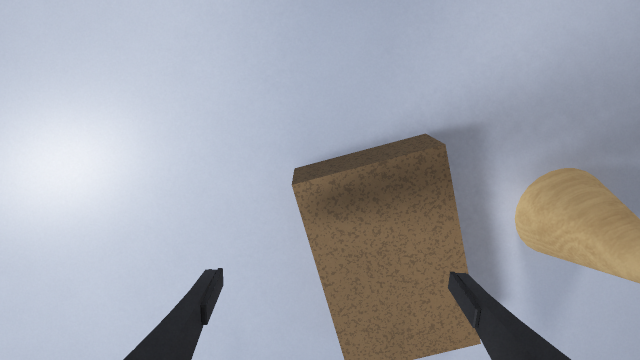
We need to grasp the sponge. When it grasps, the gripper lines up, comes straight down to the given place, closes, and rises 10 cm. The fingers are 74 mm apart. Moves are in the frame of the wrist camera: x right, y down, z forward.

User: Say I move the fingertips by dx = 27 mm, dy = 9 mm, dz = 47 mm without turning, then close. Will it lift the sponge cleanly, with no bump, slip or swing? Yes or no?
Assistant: Yes

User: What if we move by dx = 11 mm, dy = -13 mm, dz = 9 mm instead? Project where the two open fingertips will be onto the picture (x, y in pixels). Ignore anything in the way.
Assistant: [262, 232] and [472, 236]

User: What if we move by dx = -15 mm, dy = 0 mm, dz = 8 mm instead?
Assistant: [184, 270] and [396, 273]
